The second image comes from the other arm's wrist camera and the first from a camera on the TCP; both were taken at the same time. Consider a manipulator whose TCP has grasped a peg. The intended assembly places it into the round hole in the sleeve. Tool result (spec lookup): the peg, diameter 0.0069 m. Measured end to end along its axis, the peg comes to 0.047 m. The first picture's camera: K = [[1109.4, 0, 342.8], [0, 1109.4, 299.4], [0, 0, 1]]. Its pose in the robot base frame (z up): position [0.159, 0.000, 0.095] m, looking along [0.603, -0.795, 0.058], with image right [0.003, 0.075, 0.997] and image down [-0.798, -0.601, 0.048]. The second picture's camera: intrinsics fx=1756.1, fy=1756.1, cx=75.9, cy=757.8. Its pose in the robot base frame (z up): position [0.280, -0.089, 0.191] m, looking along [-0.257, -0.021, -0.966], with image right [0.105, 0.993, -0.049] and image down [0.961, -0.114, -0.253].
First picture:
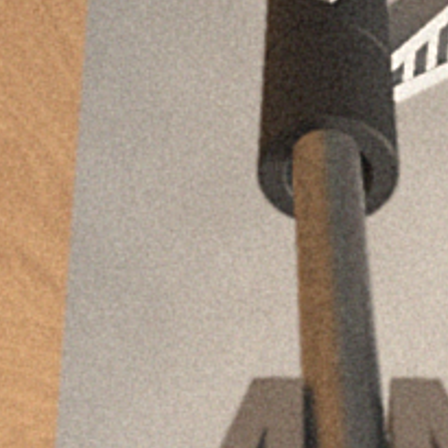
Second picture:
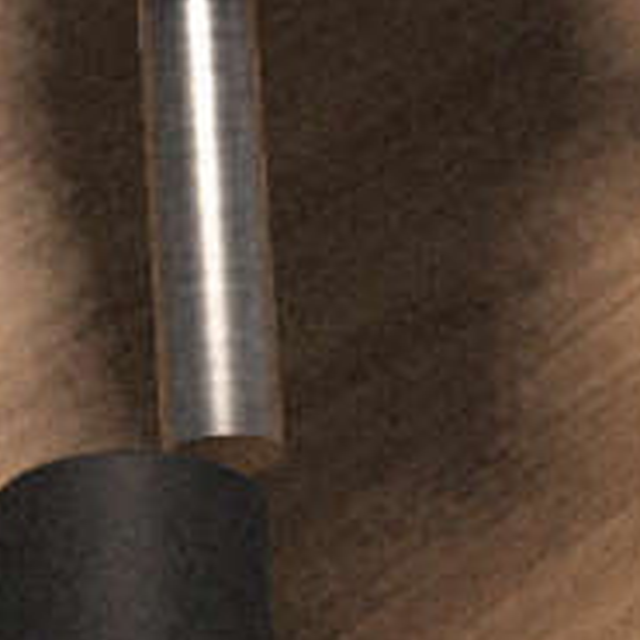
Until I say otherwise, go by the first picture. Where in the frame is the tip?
(325, 155)
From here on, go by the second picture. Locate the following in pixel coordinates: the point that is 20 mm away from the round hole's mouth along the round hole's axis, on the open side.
(126, 185)
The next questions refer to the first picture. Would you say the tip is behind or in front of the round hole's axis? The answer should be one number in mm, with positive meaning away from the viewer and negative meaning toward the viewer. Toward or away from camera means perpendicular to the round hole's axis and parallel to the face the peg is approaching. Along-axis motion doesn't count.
-5.3
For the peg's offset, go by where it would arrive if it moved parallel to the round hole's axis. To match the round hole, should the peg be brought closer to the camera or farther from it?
Farther
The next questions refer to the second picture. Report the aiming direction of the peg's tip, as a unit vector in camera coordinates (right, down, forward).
[0.04, 0.98, -0.20]
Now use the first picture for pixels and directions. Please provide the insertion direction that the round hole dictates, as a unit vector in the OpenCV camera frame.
[-0.01, -0.73, 0.68]
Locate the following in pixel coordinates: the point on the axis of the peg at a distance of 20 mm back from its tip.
(335, 303)
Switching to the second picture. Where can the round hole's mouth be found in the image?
(129, 504)
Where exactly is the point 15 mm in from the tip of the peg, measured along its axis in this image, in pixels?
(209, 213)
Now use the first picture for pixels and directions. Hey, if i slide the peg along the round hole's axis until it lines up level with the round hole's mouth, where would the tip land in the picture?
(325, 137)
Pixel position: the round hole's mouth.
(328, 176)
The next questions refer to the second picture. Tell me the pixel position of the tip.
(223, 457)
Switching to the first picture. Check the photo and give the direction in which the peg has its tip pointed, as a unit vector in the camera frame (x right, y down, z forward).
[-0.05, -0.76, 0.65]
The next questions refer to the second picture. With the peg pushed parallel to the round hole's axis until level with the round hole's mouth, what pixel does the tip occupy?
(224, 507)
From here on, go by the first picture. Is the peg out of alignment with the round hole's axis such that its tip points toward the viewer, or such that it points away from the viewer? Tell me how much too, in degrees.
2° toward
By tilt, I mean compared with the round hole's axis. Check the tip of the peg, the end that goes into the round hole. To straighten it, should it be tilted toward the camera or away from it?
Away from it
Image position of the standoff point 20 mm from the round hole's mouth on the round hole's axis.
(329, 312)
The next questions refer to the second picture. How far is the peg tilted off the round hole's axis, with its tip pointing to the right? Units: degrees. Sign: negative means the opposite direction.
2
